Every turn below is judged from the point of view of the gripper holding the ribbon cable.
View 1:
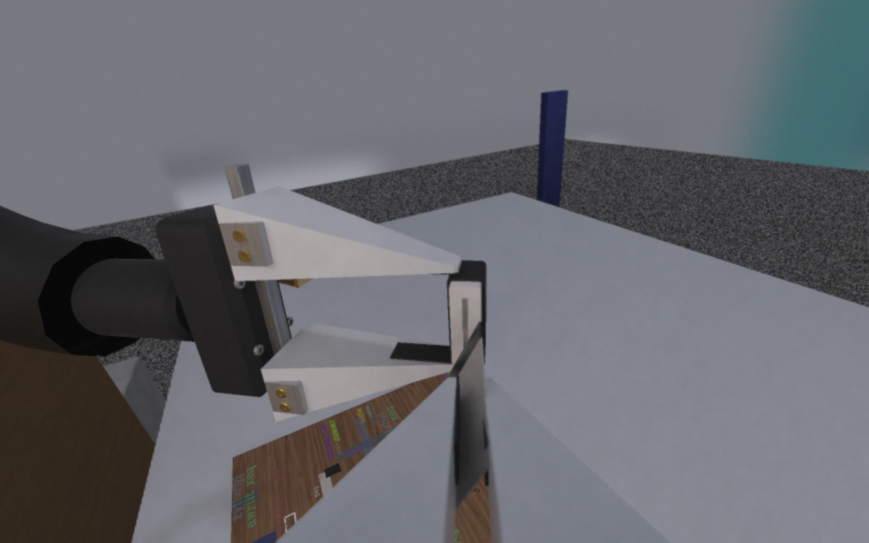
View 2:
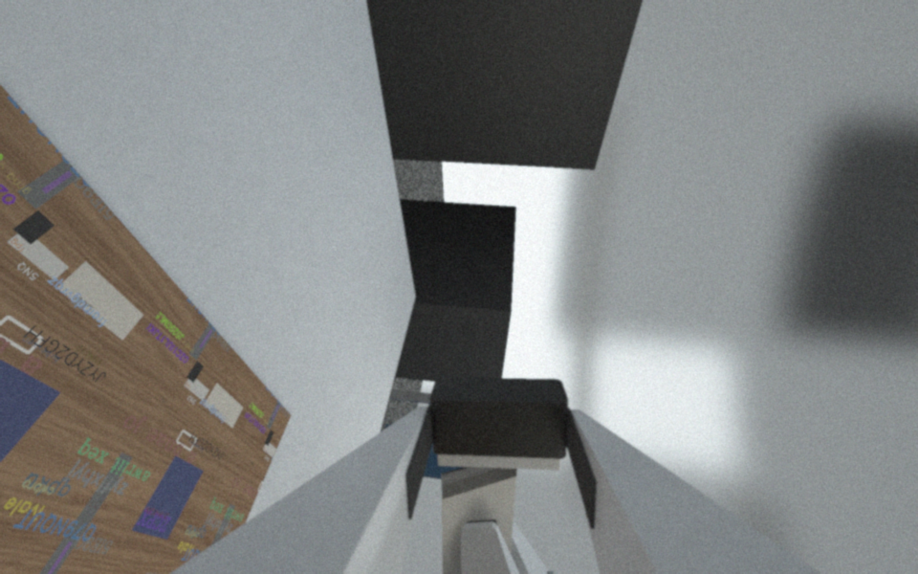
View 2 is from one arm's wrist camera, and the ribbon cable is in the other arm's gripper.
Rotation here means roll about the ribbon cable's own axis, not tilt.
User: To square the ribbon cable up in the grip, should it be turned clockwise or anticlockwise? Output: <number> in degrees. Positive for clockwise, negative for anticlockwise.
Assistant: -26
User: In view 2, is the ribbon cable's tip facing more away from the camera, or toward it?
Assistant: toward
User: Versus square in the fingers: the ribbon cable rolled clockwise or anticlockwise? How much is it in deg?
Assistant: clockwise, 26°
